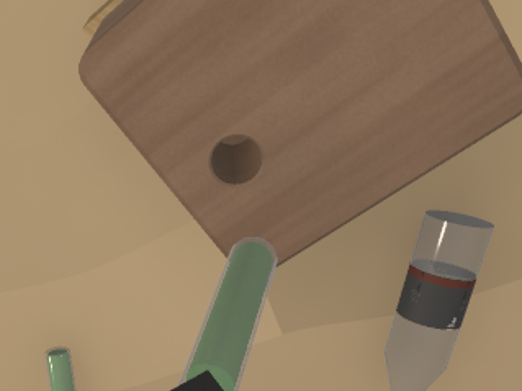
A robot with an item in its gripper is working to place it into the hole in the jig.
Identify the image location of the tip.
(254, 255)
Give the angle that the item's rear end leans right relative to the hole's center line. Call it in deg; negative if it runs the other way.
-14.9
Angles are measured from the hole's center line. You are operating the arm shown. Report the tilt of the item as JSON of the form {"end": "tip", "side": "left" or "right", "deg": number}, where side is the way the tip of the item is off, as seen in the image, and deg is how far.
{"end": "tip", "side": "right", "deg": 14.9}
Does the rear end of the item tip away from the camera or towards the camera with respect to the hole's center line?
away
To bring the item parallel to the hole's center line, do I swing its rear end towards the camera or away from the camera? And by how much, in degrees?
towards, 4.8°
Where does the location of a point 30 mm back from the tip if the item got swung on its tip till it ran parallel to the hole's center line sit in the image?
(266, 346)
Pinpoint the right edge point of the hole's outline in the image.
(262, 157)
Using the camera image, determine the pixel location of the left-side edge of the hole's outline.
(211, 165)
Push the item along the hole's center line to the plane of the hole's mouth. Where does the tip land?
(243, 174)
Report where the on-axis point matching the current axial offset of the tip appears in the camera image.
(245, 239)
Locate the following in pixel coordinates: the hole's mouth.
(236, 161)
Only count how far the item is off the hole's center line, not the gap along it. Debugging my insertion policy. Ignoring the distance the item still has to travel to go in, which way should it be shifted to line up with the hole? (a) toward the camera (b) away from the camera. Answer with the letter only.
a
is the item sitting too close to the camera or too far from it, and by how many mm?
too far from the camera, 3.5 mm
